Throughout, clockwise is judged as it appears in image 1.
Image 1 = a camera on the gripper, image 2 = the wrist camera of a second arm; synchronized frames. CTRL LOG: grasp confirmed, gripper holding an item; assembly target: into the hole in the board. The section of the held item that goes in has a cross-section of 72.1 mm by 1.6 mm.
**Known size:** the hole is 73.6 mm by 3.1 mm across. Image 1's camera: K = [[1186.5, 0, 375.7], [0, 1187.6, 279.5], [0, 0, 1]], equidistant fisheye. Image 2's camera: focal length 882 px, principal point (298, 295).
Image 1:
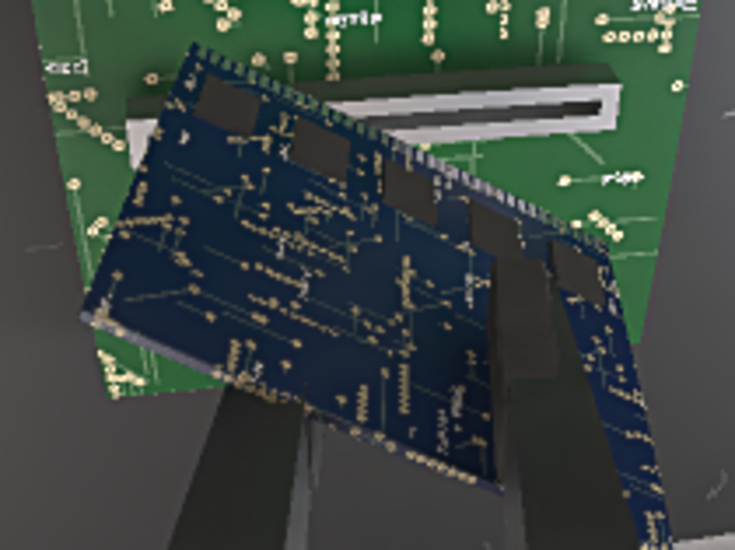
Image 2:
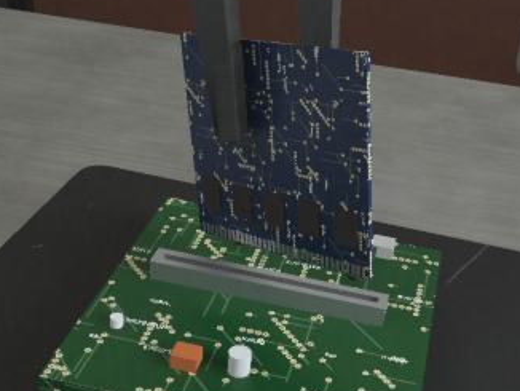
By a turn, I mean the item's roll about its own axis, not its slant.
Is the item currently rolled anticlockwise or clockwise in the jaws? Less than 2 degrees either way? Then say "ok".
clockwise
